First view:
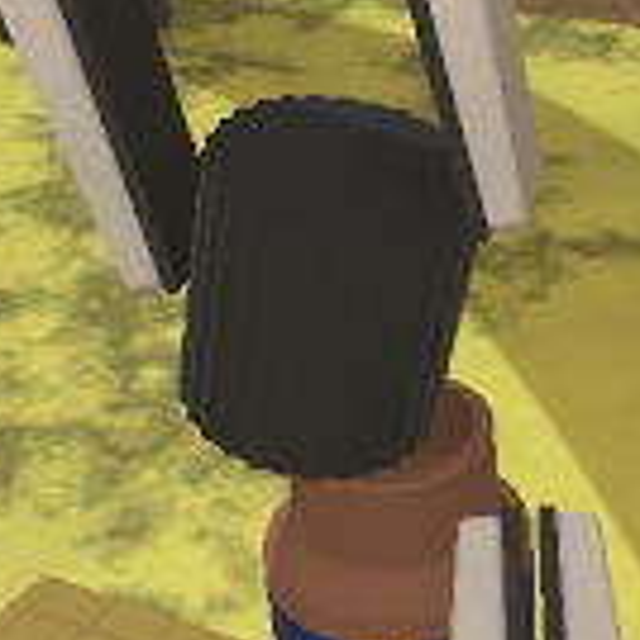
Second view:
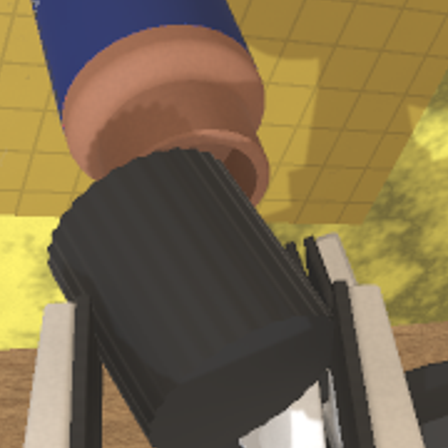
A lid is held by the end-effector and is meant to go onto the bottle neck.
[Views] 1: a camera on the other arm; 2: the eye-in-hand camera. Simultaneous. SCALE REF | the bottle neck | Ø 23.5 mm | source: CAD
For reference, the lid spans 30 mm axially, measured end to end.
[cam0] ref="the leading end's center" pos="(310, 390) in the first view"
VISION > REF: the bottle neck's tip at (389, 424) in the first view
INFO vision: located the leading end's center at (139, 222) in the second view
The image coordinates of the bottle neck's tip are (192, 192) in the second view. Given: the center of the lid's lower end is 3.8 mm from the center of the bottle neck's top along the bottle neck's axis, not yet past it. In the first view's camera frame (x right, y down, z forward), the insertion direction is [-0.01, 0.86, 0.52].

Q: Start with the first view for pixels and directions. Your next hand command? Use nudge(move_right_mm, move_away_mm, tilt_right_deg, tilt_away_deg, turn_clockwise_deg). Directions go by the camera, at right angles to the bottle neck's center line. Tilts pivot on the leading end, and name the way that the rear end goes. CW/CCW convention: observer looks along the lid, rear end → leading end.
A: nudge(8.3, -2.7, -12, 9, 0)
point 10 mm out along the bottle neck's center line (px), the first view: (383, 349)
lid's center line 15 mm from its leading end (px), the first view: (328, 285)
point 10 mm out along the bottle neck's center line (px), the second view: (211, 243)
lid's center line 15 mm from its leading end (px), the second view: (191, 302)
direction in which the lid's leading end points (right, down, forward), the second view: [-0.52, -0.68, 0.53]
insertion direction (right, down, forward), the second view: [-0.30, -0.68, 0.67]
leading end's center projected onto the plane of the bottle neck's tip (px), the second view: (133, 203)
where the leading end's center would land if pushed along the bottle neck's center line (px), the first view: (314, 418)
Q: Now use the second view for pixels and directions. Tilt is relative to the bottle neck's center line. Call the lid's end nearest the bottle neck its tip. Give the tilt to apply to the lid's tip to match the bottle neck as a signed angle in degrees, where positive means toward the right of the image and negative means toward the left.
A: +13°
